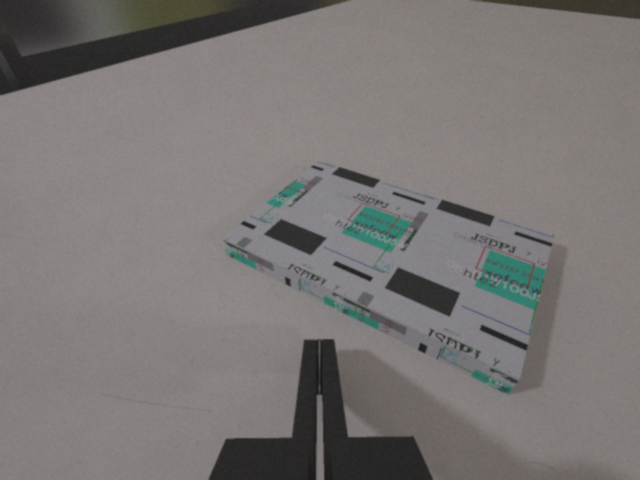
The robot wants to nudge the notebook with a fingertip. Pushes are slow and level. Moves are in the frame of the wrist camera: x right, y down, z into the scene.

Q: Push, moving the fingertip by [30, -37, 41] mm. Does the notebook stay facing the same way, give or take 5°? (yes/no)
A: yes

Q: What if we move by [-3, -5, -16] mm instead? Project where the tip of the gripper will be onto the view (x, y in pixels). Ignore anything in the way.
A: [310, 358]
